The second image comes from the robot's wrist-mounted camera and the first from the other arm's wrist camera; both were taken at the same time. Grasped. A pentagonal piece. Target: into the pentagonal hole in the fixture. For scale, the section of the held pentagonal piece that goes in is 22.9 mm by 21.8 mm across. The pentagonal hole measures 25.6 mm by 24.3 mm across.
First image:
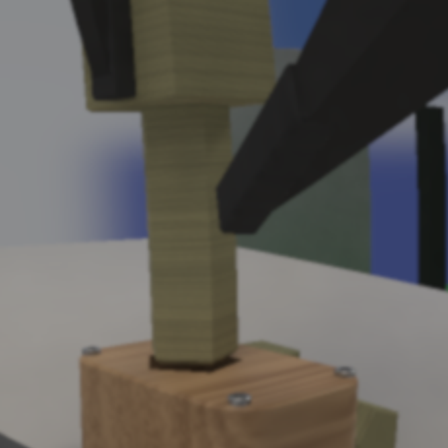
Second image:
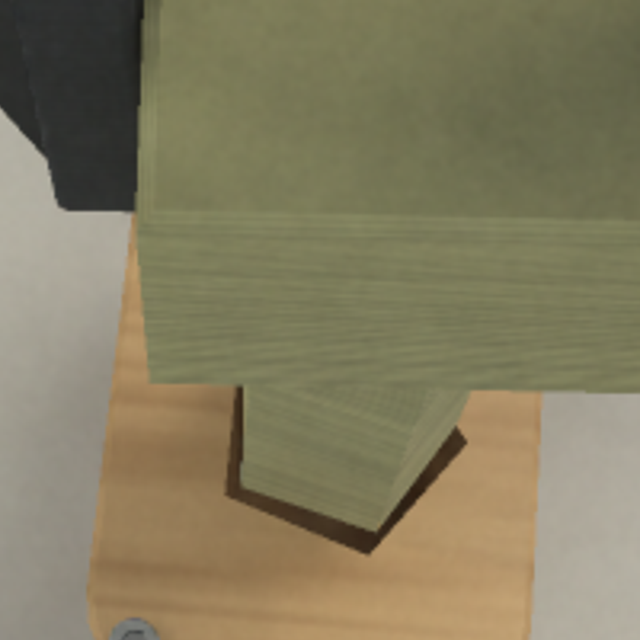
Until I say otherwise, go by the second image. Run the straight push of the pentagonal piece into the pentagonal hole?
Not yet. Roll the pentagonal piece 4.4° clockwise, as seen from its top. Then push it straight in.
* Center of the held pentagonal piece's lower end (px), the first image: [192, 355]
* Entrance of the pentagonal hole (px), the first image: [191, 361]
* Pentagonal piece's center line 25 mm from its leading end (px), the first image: [189, 257]
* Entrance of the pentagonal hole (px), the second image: [337, 431]
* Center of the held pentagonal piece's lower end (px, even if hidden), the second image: [338, 424]
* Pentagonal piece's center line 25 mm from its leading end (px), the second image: [356, 343]
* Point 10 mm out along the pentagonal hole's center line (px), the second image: [342, 401]
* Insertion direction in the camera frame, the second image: [-0.02, 0.31, 0.95]
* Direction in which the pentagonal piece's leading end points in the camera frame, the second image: [-0.03, 0.31, 0.95]
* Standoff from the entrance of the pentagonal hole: 1.4 mm
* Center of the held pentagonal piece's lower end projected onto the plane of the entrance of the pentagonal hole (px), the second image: [337, 429]
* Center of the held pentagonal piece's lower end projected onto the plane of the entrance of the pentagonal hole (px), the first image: [192, 361]
